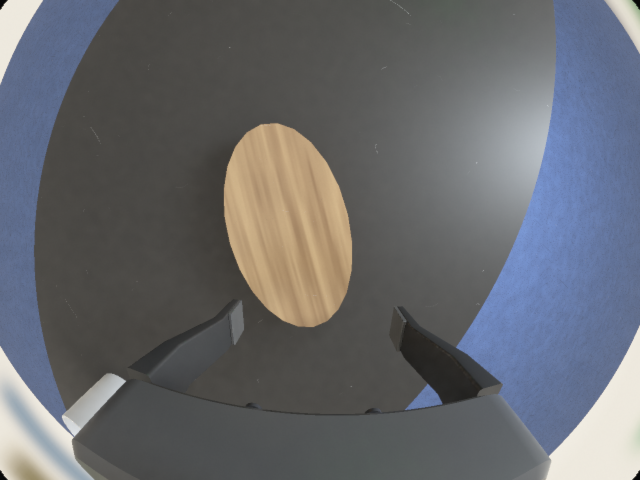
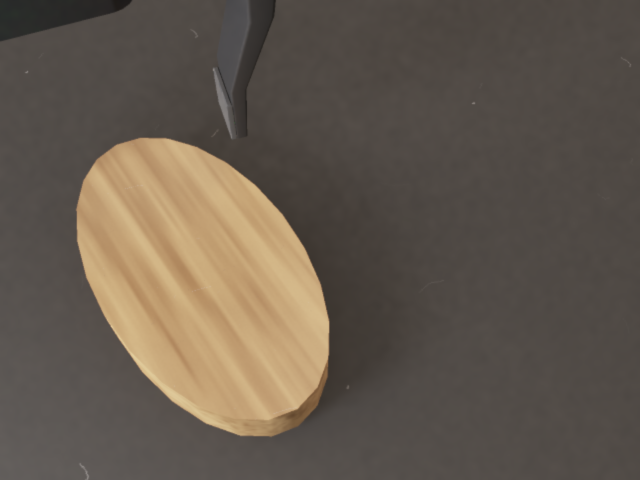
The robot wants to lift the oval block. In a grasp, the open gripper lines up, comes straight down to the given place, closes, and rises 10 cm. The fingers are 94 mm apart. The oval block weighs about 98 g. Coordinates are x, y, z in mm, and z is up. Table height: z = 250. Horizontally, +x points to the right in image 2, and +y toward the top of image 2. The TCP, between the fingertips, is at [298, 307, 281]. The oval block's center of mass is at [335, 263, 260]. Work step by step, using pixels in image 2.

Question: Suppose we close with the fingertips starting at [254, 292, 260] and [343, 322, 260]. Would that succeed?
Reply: Open fingertips: [7, 210] and [230, 152]
Their height above the table: 10 mm
Way in: clear.
The fingers overlap it by 10 mm from their tips.
They meet a corner or a slope.
That's too steep for friction to hold.
Answer: No.
